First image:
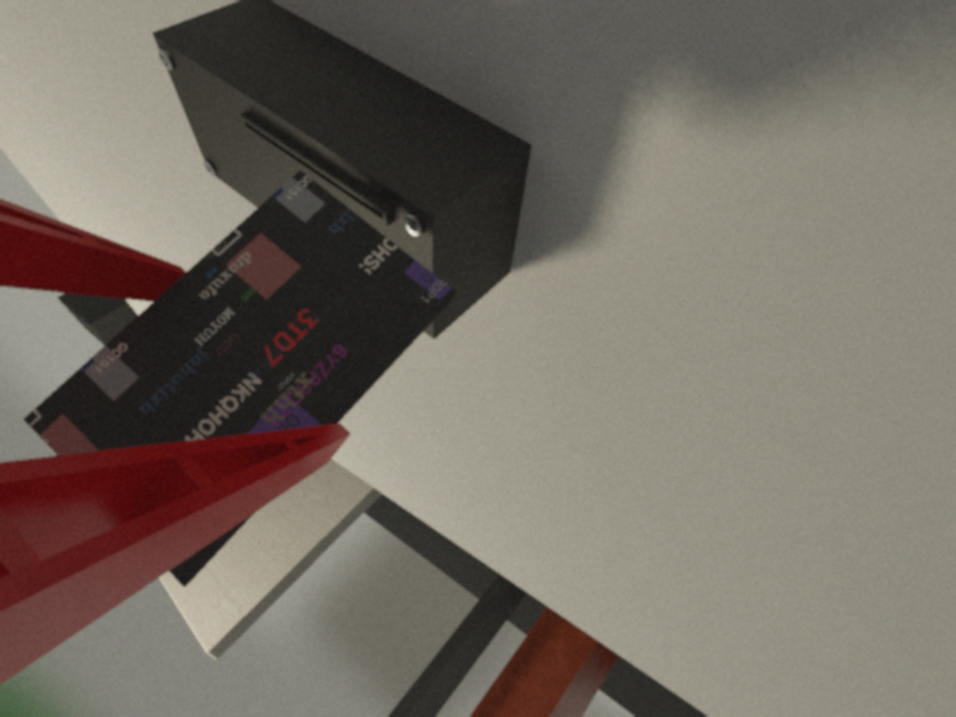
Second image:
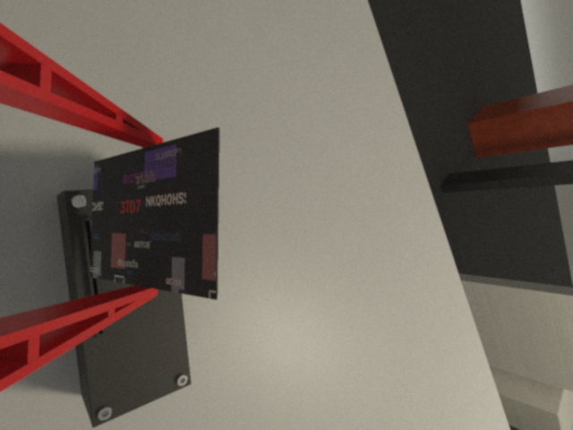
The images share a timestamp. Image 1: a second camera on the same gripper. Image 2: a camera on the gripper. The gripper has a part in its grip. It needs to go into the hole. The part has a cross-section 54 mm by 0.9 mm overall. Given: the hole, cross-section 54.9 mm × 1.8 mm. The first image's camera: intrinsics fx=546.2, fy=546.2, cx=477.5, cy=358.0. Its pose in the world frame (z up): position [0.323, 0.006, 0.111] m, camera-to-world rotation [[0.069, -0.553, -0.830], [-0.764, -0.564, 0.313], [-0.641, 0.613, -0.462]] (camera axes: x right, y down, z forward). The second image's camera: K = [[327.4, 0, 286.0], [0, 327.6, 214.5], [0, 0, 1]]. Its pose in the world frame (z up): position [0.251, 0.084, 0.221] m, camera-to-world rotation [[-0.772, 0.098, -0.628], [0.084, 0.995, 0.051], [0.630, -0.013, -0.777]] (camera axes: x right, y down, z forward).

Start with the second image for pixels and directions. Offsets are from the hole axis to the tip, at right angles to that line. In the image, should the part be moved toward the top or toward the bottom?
Bottom
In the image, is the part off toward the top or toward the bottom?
Top
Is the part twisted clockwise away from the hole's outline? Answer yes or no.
Yes
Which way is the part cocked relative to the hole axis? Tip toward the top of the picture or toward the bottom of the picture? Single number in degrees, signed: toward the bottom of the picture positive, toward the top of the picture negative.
1
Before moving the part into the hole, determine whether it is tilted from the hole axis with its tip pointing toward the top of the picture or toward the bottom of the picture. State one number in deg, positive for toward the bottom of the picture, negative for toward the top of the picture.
1
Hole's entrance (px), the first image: (309, 167)
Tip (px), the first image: (376, 229)
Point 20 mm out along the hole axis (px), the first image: (247, 203)
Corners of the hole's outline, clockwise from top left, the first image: (245, 121), (380, 213), (381, 218), (247, 127)
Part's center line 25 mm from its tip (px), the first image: (305, 299)
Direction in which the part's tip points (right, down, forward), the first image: [0.64, -0.73, 0.23]
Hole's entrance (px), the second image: (94, 277)
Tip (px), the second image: (93, 218)
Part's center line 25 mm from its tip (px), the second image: (119, 217)
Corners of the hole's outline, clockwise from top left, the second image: (85, 221), (89, 221), (102, 332), (98, 333)
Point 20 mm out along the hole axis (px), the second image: (102, 284)
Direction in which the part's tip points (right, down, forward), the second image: [-0.80, 0.03, 0.59]
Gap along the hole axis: 2.9 mm
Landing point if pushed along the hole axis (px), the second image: (91, 218)
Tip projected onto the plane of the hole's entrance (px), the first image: (384, 224)
